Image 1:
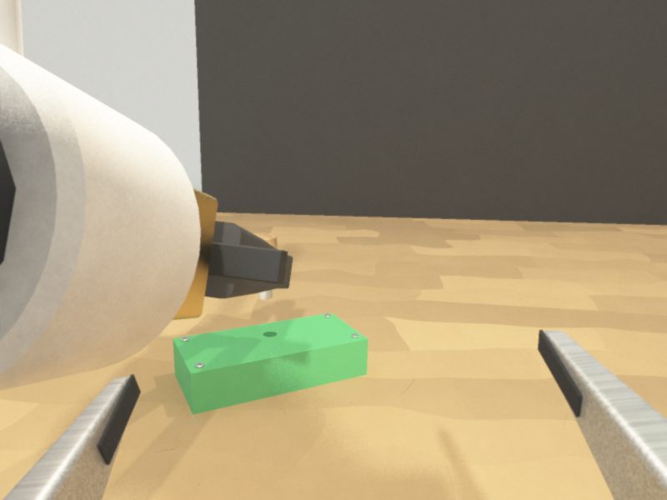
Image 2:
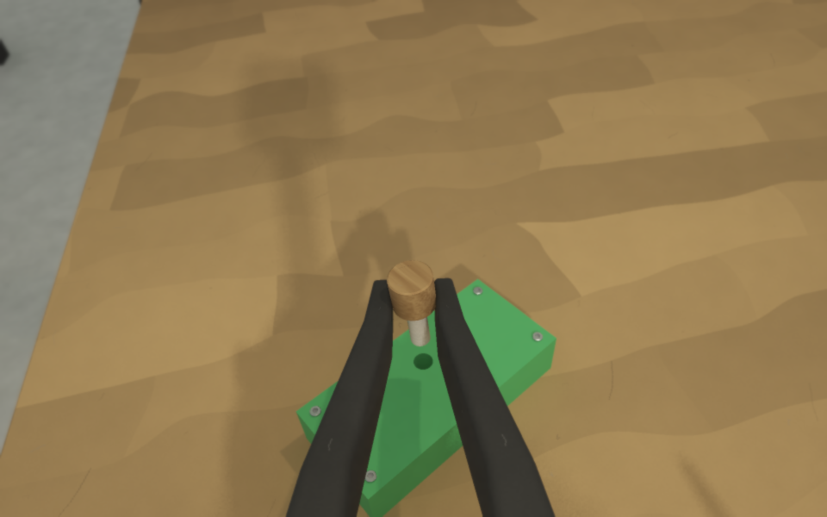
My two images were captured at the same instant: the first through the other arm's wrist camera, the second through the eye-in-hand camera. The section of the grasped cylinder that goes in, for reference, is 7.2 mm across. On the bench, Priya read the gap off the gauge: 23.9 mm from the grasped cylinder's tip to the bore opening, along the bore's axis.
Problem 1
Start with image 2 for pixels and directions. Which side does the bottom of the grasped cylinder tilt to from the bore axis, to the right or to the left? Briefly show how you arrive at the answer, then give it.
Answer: Bottom at (420, 338)
30 mm back along its center line: (411, 284)
If it were straight, that would be at (415, 283)
The difference has a component of 4.8 px to the left
At about 3.03 px/mm, that's 4.8 / 3.03 = 1.6 mm
Its upper end leans asin(1.6 / 30) = 3° that way, so its bottom points to the right
Answer: right
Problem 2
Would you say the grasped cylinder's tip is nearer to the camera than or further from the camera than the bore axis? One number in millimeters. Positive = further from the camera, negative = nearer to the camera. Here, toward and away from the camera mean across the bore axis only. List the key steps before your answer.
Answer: Image 2: bottom at (420, 338), bore at (423, 361)
Image 1: bottom at (266, 297), bore at (270, 334)
Let g be the gap along the axis, d the offset away from image 2's camera, and s the offset to the right in image 2
s ≈ -0.3 mm
In image 2 it looks 8.5 mm out along the axis: 0.56 g + 0.83 d = 8.5
In image 1 it looks 19.8 mm out along the axis: 0.92 g + 0.37 d - 0.12 s = 19.8
Solving: g = 23.8 mm, d = -5.8 mm
Answer: -5.8
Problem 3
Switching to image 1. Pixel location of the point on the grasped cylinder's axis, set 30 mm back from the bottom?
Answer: (262, 243)
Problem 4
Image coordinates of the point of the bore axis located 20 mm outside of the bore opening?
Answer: (269, 300)
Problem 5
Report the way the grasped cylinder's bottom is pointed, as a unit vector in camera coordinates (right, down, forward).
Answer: [0.03, 0.97, 0.23]
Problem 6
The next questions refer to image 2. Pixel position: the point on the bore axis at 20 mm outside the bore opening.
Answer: (420, 331)
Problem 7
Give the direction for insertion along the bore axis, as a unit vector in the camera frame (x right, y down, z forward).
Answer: [0.06, 0.69, 0.72]
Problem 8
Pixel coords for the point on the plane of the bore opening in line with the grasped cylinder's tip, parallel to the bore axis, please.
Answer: (423, 374)
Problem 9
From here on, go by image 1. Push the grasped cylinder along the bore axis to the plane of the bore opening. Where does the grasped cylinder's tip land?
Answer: (266, 338)
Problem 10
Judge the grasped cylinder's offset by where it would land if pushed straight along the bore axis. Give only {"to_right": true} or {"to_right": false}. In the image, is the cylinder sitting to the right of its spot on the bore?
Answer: {"to_right": false}
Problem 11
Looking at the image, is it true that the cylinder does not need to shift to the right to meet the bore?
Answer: No
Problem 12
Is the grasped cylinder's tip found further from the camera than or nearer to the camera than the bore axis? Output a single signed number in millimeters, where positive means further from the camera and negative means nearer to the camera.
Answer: -5.6
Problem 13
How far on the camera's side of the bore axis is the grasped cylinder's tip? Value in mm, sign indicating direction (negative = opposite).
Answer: 5.6
